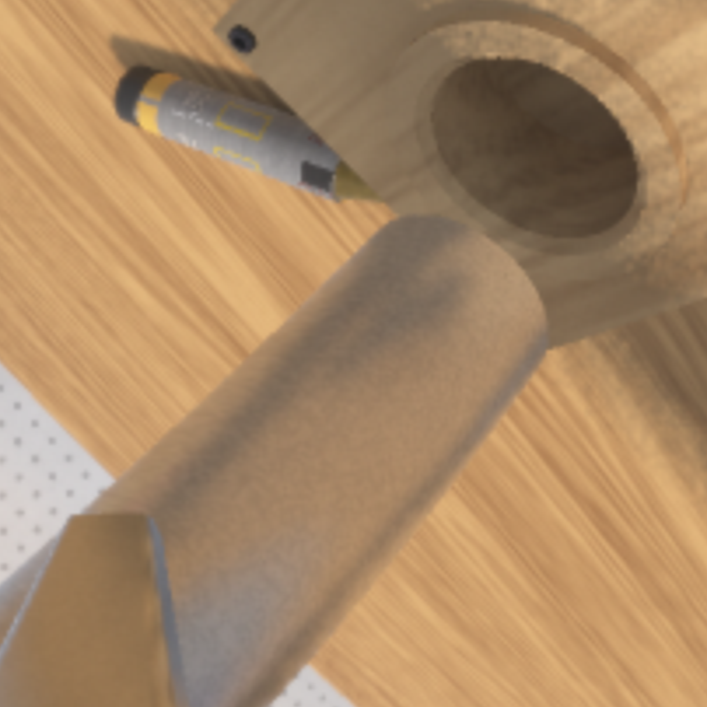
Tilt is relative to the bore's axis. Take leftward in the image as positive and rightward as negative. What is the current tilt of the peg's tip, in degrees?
-5°
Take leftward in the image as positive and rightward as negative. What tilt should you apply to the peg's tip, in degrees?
5°
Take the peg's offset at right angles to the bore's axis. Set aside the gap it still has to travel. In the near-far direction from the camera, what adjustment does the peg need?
Move it nearer the camera.
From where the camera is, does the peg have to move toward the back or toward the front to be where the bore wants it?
front
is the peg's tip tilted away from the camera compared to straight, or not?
yes
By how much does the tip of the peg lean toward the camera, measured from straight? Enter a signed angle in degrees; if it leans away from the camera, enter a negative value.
-8°
